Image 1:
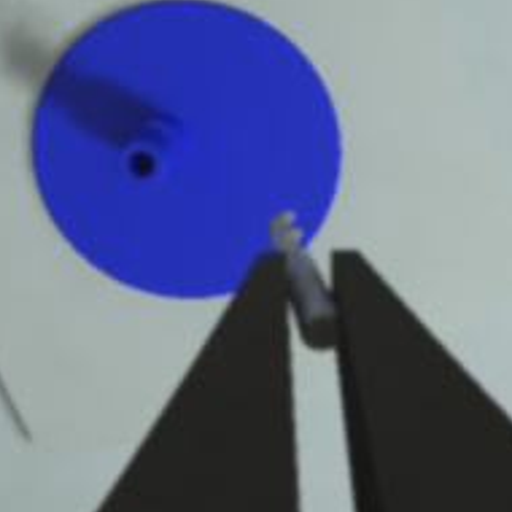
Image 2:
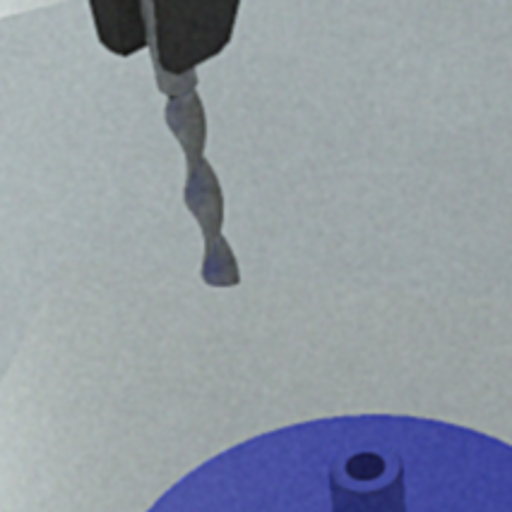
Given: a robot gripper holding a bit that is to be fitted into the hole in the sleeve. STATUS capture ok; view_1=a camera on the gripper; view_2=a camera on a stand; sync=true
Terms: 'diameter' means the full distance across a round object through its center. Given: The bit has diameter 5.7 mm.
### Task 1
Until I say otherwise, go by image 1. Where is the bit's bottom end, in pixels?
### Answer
(281, 220)
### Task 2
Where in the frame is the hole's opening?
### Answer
(141, 164)
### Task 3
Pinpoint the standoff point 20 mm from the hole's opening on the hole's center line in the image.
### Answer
(126, 183)
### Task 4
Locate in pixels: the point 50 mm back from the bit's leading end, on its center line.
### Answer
(310, 299)
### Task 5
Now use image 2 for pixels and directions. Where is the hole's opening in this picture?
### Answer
(365, 466)
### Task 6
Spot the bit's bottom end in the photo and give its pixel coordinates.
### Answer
(222, 281)
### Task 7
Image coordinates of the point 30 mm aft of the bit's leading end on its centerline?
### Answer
(185, 117)
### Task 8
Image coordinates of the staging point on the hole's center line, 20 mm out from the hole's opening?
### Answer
(356, 363)
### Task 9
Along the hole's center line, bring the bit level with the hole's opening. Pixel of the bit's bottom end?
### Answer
(233, 366)
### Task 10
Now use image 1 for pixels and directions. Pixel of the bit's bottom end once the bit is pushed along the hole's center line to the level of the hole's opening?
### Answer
(280, 200)
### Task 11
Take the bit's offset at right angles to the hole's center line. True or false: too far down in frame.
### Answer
True
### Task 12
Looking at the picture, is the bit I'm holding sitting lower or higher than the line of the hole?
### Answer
lower
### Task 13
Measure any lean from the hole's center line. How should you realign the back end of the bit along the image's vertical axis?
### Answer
Tilt it down
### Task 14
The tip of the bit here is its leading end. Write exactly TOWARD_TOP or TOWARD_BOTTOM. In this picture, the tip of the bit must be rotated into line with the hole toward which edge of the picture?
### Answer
TOWARD_TOP
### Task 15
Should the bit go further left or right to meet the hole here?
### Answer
left
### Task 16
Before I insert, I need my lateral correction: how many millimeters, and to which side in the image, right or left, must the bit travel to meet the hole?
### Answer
29.7 mm, left
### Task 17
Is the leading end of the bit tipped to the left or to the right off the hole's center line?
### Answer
left
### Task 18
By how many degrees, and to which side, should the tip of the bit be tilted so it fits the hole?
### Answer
4° to the right
